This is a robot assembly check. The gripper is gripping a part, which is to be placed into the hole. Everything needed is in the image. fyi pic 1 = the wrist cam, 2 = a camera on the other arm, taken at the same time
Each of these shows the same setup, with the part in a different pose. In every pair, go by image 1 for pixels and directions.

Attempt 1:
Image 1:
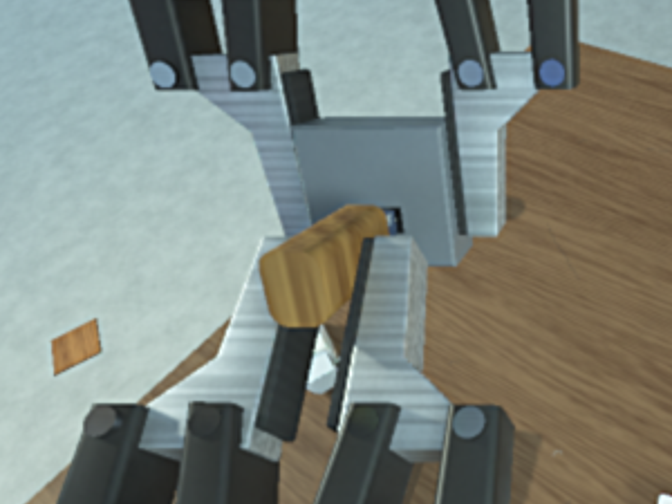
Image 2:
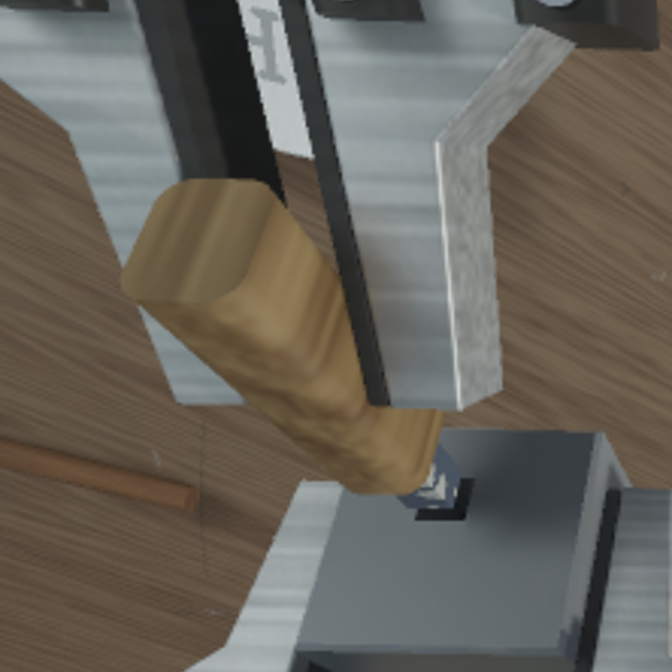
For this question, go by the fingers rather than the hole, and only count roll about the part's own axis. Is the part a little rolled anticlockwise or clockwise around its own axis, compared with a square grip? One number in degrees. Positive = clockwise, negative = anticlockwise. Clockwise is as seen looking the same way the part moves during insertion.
0
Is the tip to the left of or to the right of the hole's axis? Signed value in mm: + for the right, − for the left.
-0.1
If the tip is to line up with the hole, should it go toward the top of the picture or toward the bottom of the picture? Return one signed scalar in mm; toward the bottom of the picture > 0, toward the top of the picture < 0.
0.2
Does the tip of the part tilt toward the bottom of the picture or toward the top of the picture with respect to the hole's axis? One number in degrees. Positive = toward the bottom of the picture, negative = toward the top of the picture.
0
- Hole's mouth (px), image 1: (388, 220)
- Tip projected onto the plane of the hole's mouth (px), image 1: (387, 219)

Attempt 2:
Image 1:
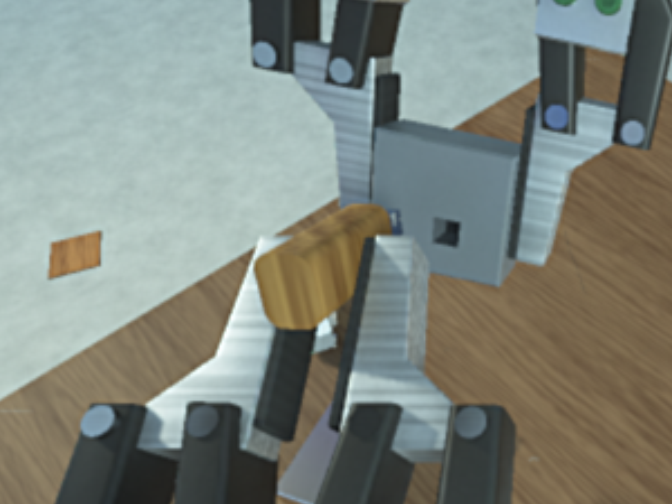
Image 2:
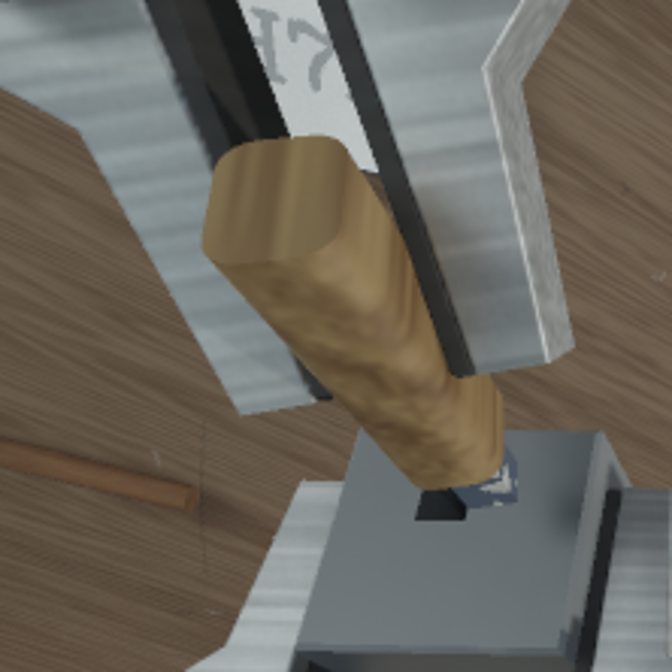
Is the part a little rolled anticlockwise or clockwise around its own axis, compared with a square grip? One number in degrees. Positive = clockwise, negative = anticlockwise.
0
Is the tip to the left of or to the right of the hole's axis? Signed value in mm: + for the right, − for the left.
-8.5
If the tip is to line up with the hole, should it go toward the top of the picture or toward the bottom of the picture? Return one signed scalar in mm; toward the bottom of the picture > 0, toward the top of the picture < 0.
4.2
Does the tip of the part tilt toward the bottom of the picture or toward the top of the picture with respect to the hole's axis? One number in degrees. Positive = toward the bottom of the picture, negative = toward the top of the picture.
-2
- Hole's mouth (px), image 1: (446, 232)
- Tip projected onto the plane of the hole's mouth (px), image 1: (403, 212)
